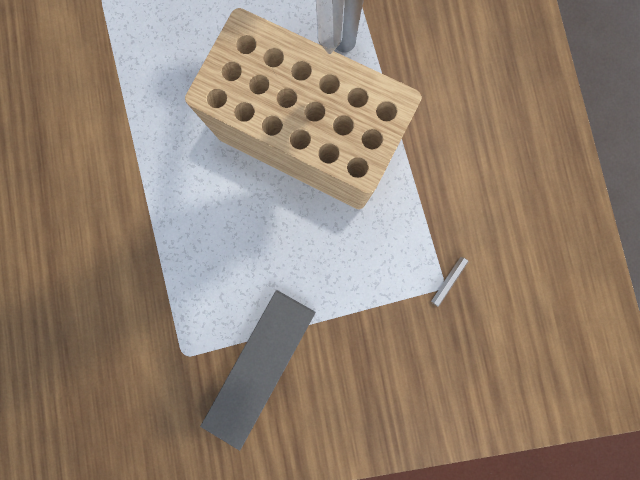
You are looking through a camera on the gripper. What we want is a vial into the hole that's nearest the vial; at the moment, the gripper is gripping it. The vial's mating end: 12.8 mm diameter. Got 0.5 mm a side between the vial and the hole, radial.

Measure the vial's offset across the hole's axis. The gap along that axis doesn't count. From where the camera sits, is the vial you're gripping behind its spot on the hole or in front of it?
In front
